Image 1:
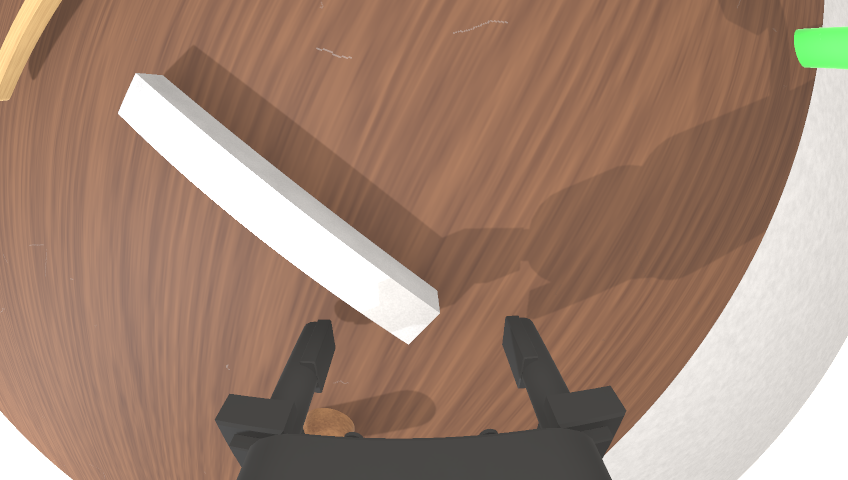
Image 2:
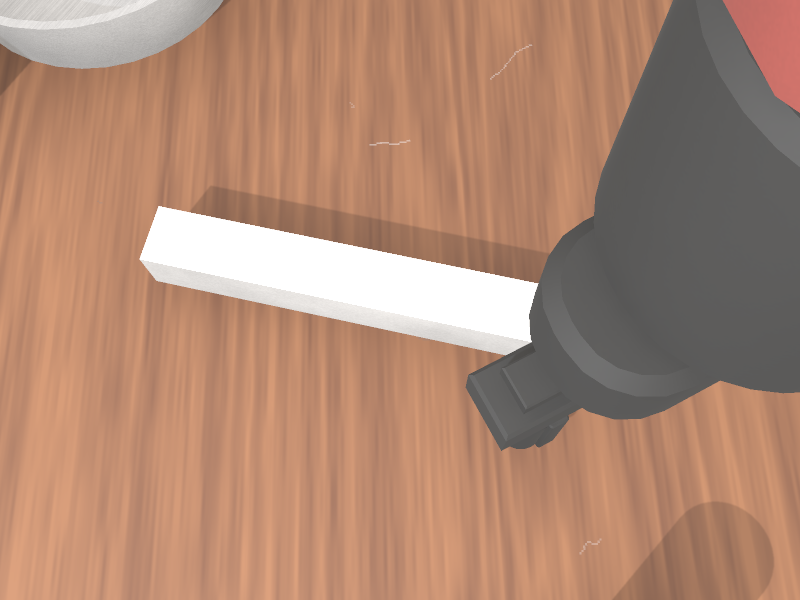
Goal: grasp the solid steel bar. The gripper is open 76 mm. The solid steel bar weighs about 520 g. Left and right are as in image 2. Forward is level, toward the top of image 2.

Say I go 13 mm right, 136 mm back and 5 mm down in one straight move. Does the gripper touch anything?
Yes.
